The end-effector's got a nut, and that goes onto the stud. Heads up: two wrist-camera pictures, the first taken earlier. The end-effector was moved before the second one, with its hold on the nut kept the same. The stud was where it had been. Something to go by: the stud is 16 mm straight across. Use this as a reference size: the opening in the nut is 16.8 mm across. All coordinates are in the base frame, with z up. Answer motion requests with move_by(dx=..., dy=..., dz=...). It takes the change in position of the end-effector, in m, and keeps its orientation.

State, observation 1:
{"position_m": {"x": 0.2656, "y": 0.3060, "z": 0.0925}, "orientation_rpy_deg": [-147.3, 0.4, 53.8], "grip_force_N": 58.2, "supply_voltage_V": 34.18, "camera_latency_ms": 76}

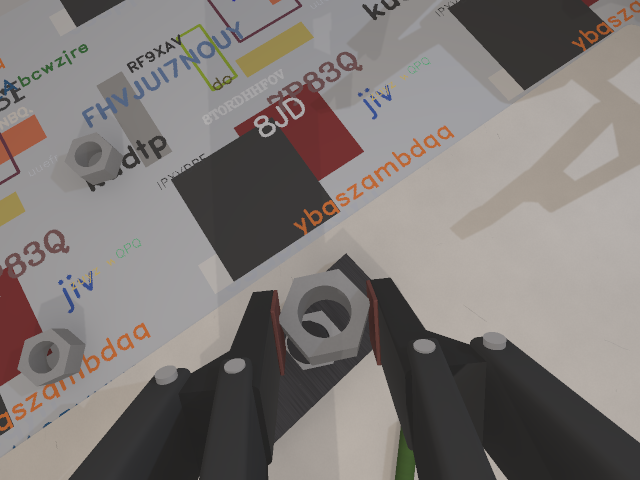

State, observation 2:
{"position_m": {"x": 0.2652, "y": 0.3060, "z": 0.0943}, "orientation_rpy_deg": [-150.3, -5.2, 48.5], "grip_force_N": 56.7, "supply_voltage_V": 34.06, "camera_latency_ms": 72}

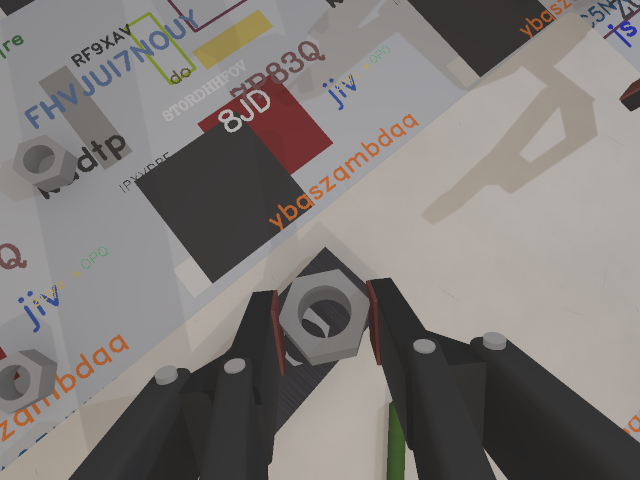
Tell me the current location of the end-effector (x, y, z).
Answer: {"x": 0.2652, "y": 0.3060, "z": 0.0943}

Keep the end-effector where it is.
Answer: move_by(dx=0.0000, dy=0.0000, dz=0.0000)

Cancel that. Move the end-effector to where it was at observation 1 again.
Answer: move_by(dx=0.0004, dy=0.0000, dz=-0.0018)
